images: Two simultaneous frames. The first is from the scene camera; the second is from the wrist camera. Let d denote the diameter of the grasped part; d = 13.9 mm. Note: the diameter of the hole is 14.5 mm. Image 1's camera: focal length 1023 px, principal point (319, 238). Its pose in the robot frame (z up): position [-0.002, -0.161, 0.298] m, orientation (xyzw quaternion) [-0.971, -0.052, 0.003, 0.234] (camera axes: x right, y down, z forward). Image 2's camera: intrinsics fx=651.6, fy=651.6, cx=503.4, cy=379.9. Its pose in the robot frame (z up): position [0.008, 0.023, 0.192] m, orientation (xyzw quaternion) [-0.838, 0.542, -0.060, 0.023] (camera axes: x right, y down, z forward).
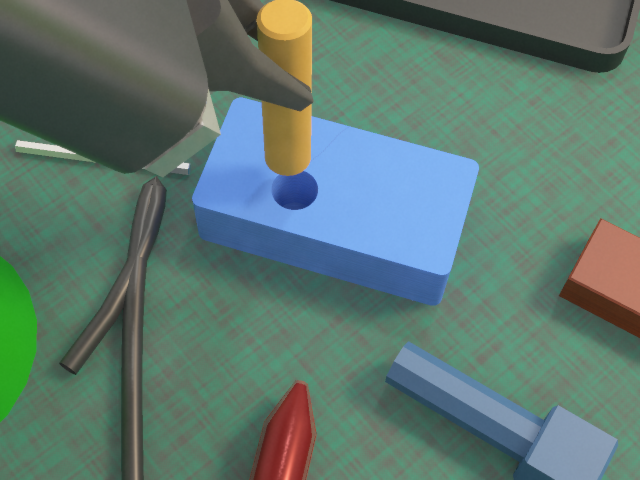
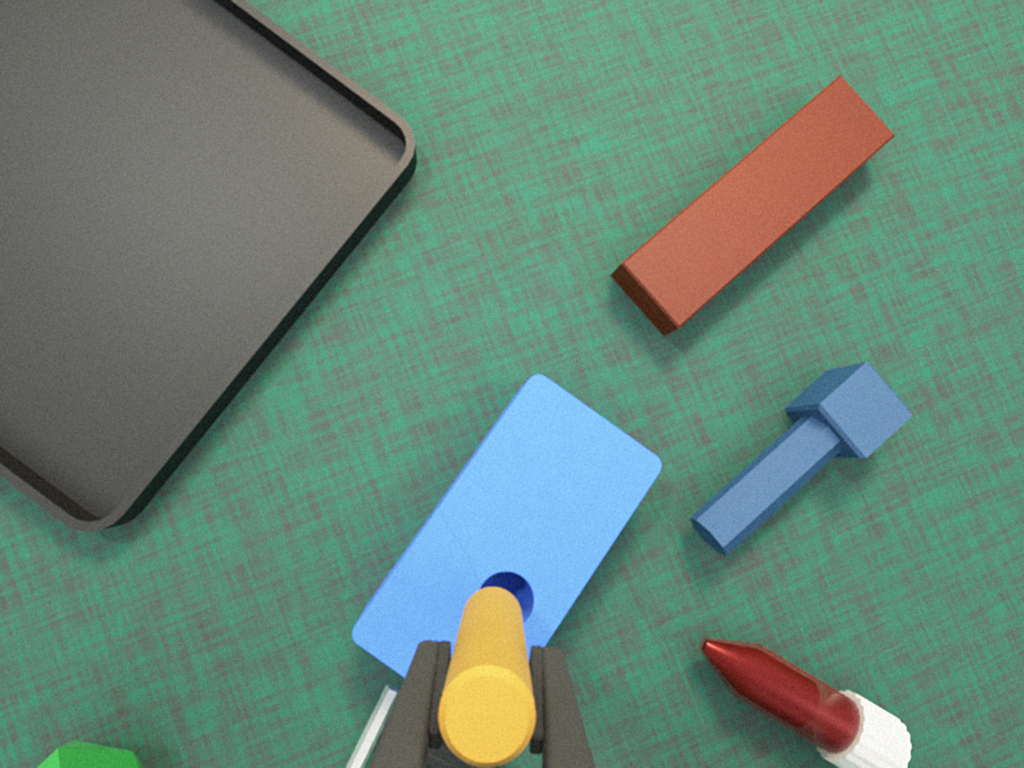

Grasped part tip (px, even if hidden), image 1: (287, 158)
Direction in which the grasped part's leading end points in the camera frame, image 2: [0.00, 0.12, 0.99]
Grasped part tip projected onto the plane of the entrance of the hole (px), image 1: (288, 179)
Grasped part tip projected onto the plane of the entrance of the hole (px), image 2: (489, 604)

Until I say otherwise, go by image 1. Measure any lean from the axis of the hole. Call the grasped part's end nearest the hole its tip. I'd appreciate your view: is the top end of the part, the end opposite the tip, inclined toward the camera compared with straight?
No

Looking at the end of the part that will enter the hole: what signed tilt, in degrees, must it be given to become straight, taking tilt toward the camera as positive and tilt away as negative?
-4°
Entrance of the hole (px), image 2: (505, 600)

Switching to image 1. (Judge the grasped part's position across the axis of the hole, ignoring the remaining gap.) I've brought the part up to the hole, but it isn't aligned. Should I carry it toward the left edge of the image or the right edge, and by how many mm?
The right edge, 2.0 mm

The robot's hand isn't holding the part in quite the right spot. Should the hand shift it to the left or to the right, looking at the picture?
It should shift it to the right.

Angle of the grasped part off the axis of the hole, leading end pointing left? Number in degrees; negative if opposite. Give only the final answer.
0
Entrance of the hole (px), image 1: (294, 189)
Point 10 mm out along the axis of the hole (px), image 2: (509, 610)

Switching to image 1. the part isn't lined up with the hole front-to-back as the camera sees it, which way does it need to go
forward, toward the camera

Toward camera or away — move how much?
3.7 mm toward the camera.
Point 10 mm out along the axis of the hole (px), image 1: (294, 172)
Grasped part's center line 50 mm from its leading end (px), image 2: (488, 691)
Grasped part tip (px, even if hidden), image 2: (492, 616)
